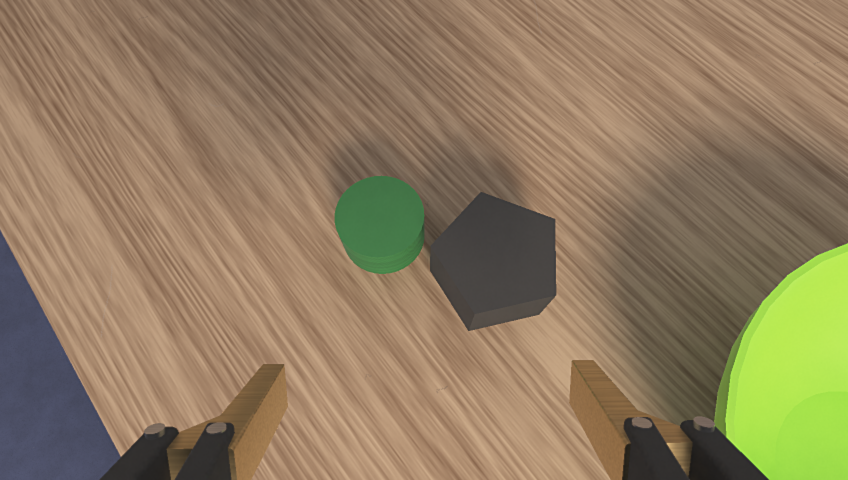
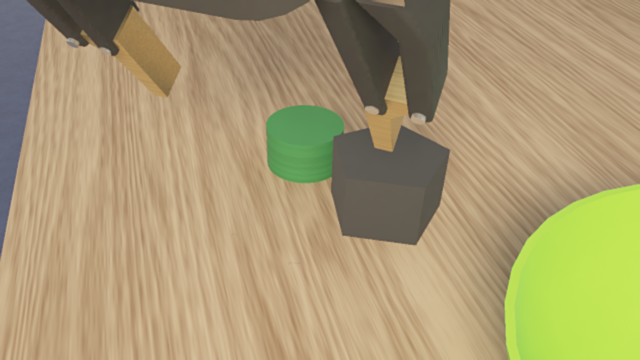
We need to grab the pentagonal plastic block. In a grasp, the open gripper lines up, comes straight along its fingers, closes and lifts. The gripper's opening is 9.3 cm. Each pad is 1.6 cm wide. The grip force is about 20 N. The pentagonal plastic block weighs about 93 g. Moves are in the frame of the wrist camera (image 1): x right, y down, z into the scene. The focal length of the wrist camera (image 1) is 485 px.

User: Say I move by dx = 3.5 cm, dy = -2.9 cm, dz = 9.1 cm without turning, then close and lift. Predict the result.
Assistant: It's held firmly, and lifts cleanly.

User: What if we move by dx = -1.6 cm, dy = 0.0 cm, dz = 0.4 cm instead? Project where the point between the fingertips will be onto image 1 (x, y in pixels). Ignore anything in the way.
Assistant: [380, 381]

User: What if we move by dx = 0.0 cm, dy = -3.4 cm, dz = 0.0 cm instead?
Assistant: [428, 279]
